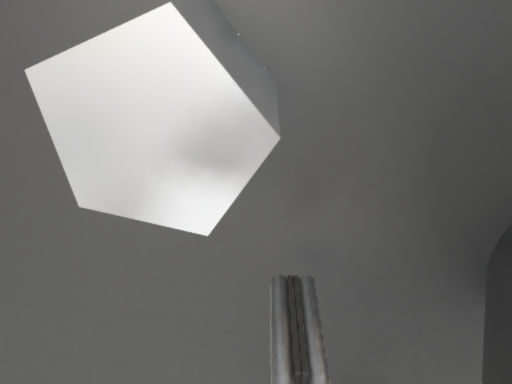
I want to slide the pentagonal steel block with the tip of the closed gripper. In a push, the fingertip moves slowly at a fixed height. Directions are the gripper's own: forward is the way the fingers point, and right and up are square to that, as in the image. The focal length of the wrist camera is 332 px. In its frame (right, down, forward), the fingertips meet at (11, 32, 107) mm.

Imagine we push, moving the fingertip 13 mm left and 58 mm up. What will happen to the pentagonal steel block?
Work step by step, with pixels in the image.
The push goes from (291, 289) to (252, 114).
In the image, it goes mostly up.
The center of mass is at (178, 108). Projected to the push's height, it's at (173, 115).
The push's line passes right of the center of mass.
Pushing up, right of the center of mass, turns it counterclockwise.
Answer: It slides, and turns counterclockwise by about 30° (seen from above).

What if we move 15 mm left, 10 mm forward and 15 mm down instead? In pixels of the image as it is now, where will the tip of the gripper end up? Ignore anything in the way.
(245, 294)

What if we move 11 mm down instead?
(289, 312)

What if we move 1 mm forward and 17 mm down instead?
(287, 320)

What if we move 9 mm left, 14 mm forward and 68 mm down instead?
(260, 366)

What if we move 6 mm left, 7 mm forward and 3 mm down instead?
(272, 279)
